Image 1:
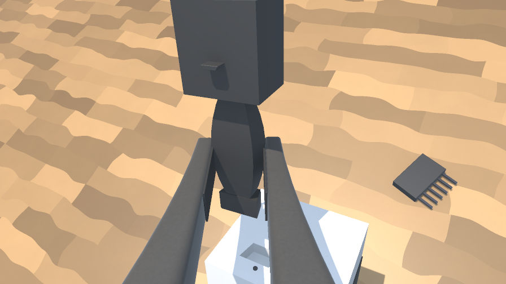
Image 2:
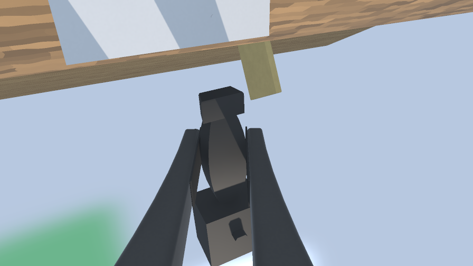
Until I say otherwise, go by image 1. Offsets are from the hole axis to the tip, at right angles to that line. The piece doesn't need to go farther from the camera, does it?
No, it doesn't.
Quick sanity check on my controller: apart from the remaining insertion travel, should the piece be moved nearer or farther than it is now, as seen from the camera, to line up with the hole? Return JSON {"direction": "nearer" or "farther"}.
{"direction": "nearer"}
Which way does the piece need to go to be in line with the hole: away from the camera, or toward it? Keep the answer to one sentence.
It needs to go toward the camera.
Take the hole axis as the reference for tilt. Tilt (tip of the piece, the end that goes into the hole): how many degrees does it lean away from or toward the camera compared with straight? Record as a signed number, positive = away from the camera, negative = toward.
-4°
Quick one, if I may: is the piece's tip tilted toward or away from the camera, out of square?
Toward
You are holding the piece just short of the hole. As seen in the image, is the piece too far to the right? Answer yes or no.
No
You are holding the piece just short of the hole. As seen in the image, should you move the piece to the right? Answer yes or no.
Yes
